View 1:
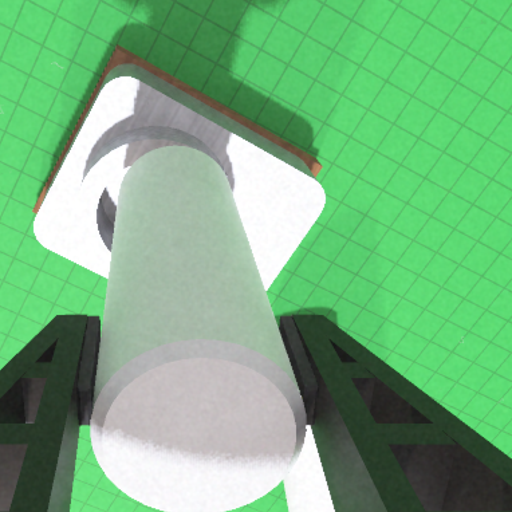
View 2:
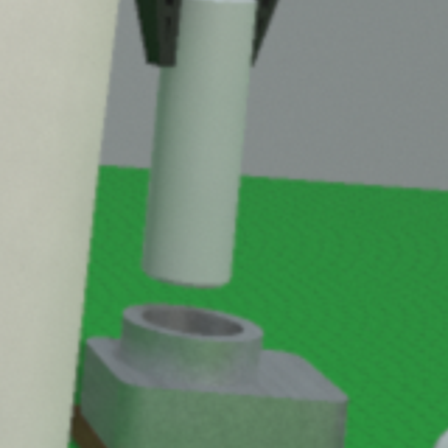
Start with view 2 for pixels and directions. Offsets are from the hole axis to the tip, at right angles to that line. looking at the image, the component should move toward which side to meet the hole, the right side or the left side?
the right side
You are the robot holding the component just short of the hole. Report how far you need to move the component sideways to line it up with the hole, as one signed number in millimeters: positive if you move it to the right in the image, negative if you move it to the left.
+3.1 mm
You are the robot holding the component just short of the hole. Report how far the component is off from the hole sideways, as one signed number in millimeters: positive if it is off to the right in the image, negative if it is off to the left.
-3.1 mm
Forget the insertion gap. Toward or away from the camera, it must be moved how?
Toward the camera
